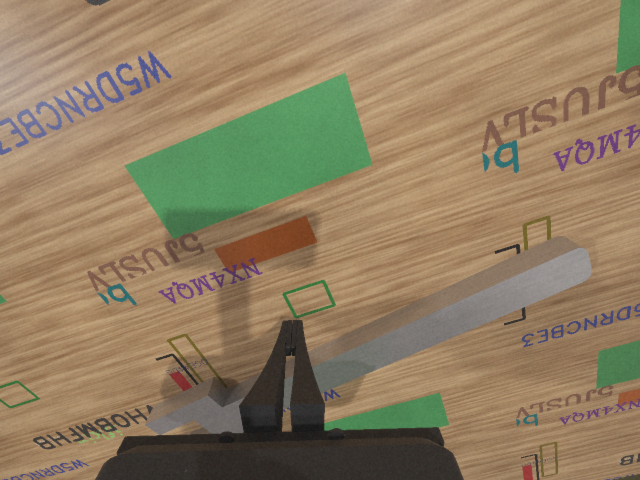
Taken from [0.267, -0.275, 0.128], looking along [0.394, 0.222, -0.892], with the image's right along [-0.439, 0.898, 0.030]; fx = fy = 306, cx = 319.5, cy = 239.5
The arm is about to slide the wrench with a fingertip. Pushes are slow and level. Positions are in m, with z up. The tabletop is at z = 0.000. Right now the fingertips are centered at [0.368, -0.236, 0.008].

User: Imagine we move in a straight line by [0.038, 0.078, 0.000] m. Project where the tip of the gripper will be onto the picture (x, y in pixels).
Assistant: [384, 407]

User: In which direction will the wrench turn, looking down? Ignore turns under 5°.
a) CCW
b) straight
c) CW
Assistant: c
